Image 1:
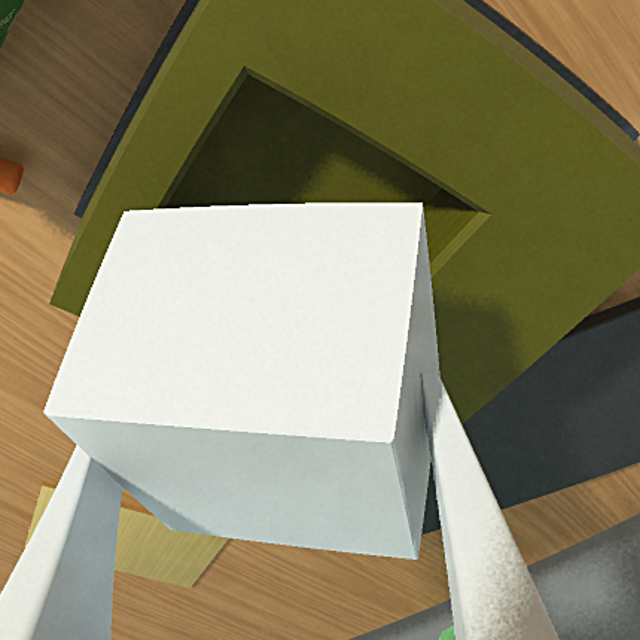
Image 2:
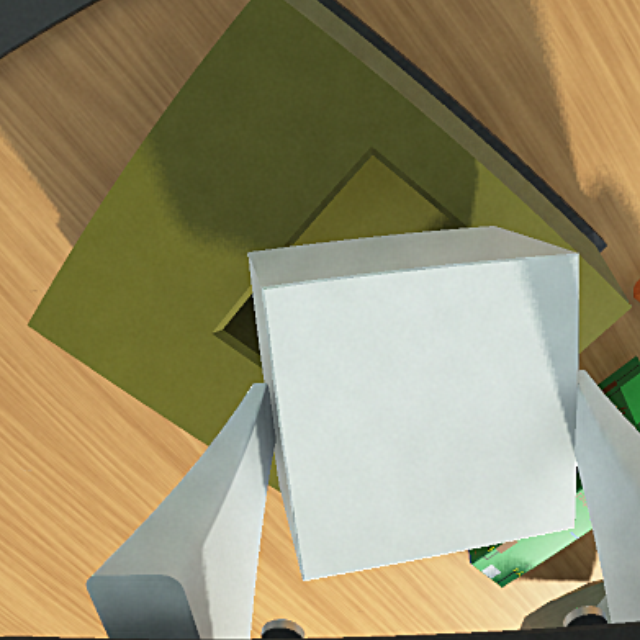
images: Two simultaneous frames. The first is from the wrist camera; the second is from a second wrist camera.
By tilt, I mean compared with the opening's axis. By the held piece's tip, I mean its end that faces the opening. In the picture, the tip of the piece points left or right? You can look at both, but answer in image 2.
left

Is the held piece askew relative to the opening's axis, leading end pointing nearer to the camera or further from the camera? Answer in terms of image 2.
further
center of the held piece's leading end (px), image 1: [297, 297]
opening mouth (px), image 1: [295, 247]
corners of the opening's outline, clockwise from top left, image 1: [247, 77], [480, 216], [330, 375], [122, 283]
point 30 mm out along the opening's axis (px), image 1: [298, 337]
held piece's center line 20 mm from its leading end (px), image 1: [278, 382]
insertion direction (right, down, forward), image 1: [0.00, -0.74, 0.67]
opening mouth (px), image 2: [385, 320]
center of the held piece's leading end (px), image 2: [383, 356]
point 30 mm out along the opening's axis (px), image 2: [383, 382]
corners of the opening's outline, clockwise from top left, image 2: [372, 157], [552, 312], [396, 455], [221, 332]
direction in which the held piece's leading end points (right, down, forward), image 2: [-0.26, -0.39, 0.88]
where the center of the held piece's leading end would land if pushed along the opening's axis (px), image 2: [384, 320]
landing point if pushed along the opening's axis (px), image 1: [296, 246]
